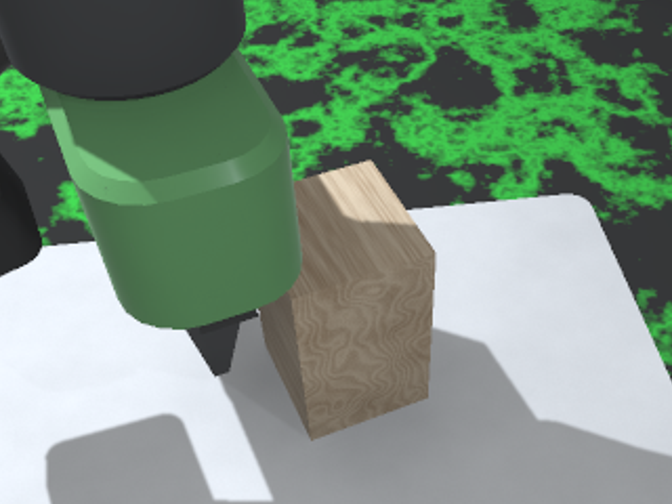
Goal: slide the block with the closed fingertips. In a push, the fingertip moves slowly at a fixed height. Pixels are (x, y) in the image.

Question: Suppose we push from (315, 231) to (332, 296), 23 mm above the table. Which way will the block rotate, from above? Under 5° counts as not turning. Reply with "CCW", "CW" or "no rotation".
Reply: no rotation

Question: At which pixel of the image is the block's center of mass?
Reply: (340, 305)
